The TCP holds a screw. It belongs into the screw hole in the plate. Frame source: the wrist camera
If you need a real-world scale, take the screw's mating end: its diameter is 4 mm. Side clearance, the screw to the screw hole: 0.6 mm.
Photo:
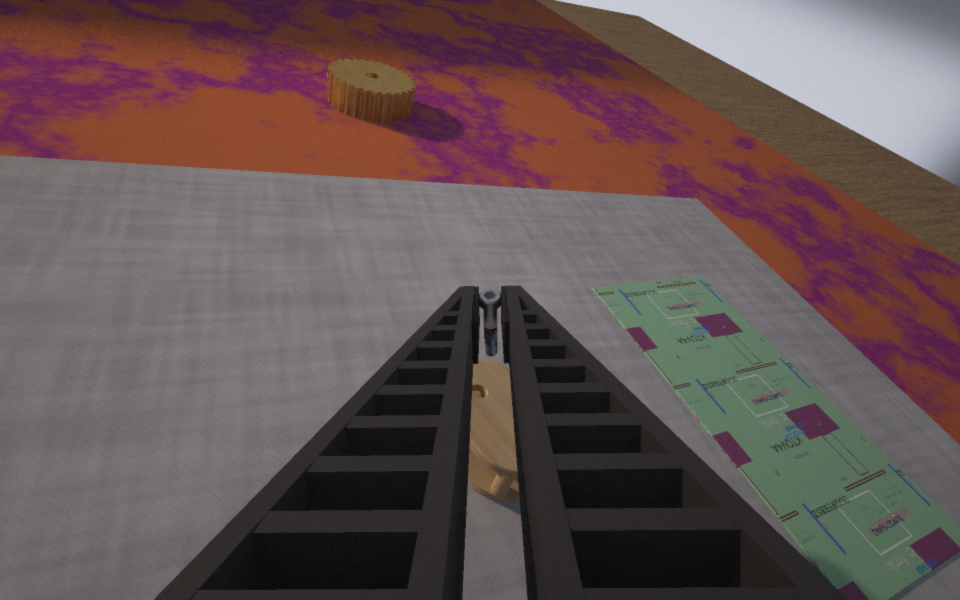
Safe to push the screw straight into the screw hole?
Not yet. Tilt the screw's top 14.7 degrees right and 5.2 degrees away from the camera, pivoting on its tip. Shift the screw 1 mm right and 3 mm toward the camera. Then slide it straight in.
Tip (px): (490, 352)
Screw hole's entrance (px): (479, 391)
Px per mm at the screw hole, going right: 3.2
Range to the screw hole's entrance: 16.3 cm
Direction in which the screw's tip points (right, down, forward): [0.02, 0.75, 0.66]
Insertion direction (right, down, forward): [-0.24, 0.73, 0.63]
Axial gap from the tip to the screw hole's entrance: 15 mm
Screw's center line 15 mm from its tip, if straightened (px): (504, 316)
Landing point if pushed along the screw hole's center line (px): (478, 383)
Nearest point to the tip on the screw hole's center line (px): (491, 360)
